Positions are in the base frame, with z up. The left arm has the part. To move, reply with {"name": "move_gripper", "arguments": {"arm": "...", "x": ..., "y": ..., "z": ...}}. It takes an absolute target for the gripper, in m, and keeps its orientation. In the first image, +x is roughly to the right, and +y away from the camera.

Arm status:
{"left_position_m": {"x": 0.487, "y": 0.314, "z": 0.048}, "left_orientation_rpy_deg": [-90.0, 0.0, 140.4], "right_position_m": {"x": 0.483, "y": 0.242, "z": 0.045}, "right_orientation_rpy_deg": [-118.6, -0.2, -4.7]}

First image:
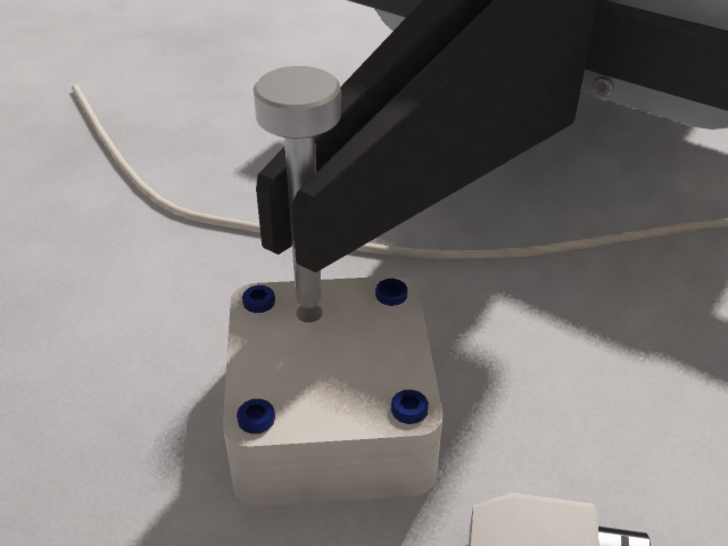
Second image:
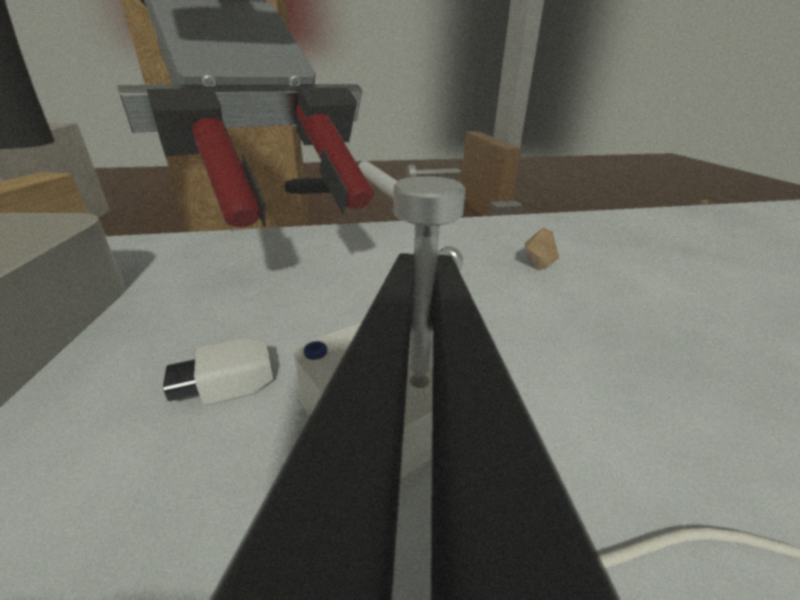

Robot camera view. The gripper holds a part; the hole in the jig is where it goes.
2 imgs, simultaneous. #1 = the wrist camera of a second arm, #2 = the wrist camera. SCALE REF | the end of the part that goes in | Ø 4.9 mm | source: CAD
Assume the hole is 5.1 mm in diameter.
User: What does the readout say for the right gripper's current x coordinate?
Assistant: 0.483 m

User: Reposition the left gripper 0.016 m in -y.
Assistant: {"name": "move_gripper", "arguments": {"arm": "left", "x": 0.487, "y": 0.298, "z": 0.048}}

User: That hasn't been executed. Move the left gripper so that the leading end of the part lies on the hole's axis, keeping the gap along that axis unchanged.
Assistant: {"name": "move_gripper", "arguments": {"arm": "left", "x": 0.487, "y": 0.314, "z": 0.048}}

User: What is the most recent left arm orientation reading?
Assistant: [-90.0, 0.0, 140.4]
